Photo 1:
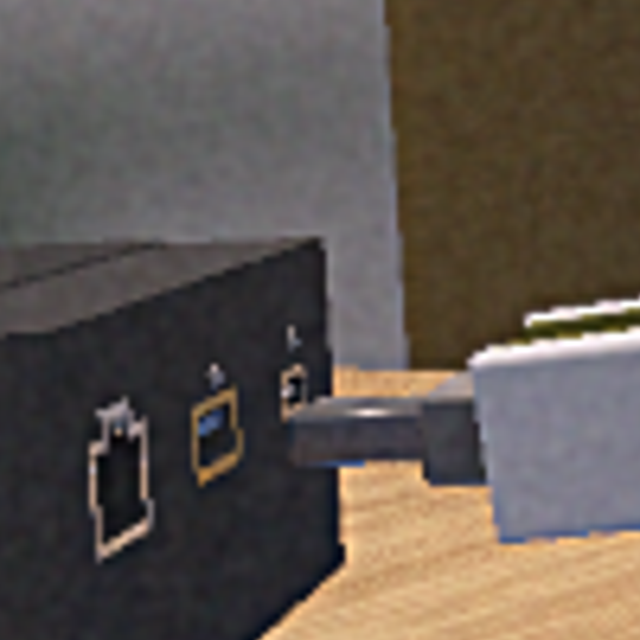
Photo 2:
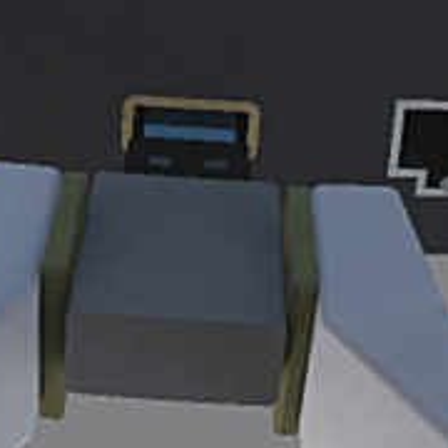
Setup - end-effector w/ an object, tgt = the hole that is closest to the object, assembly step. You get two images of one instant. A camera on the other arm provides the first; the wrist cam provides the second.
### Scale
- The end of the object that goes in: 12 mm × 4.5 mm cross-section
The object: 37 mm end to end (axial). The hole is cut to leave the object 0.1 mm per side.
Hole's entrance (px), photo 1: [216, 434]
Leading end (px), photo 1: [305, 431]
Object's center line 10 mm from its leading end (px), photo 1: [416, 428]
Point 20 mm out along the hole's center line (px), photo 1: [437, 427]
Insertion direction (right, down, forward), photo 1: [-0.98, 0.03, 0.19]
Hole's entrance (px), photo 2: [190, 128]
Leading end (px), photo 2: [188, 159]
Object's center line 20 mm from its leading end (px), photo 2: [181, 255]
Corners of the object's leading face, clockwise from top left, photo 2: [128, 135], [250, 142], [246, 183], [126, 175]
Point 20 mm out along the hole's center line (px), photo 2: [184, 213]
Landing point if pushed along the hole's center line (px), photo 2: [190, 128]
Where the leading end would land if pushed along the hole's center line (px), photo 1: [216, 434]
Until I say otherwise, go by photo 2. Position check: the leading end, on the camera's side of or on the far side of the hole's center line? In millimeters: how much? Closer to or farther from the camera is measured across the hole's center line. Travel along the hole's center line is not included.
0.0 mm
